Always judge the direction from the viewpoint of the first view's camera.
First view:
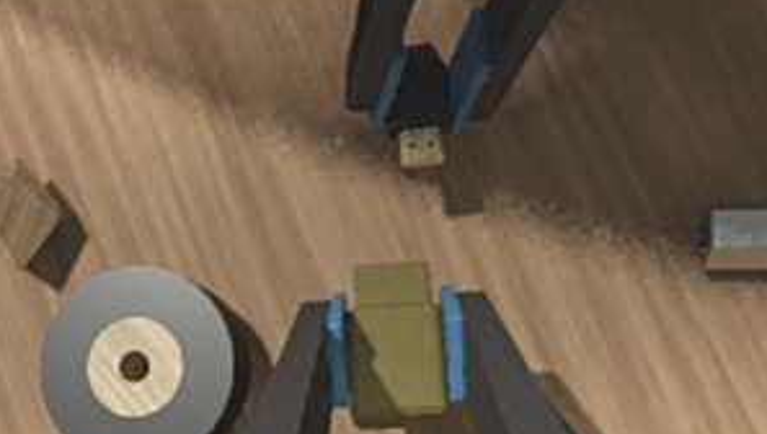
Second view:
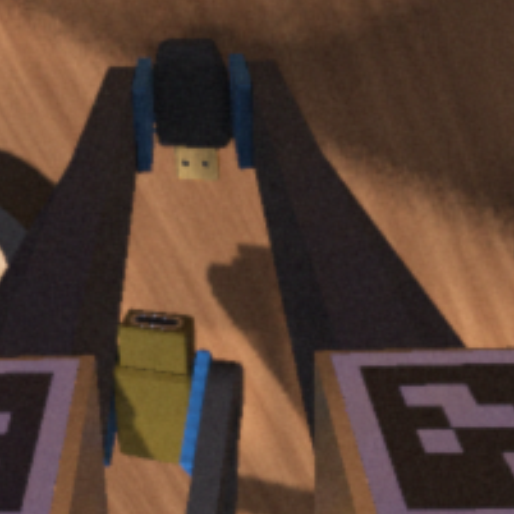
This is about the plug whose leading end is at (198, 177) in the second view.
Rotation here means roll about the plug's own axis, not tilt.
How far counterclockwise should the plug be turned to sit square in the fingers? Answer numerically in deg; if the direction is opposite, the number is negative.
-17
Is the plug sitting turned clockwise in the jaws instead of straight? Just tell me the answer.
No
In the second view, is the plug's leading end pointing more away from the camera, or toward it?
Away
